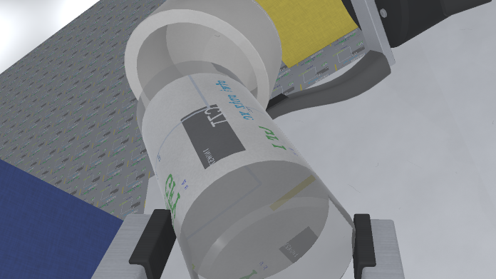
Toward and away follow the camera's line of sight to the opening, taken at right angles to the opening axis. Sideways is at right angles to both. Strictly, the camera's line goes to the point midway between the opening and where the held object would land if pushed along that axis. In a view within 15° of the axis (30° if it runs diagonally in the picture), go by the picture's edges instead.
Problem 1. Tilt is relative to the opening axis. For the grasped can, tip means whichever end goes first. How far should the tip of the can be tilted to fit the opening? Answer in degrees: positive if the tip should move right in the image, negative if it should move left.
+23°
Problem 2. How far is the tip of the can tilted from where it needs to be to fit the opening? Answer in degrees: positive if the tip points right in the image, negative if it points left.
-23°
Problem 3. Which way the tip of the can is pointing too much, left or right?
It points too much to the left.
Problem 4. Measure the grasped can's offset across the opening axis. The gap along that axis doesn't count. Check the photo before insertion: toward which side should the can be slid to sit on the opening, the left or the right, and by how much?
The left, 6.6 mm
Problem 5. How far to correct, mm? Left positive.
6.6 mm
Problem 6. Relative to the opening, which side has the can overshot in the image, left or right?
Right
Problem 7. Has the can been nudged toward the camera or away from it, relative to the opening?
Away from it
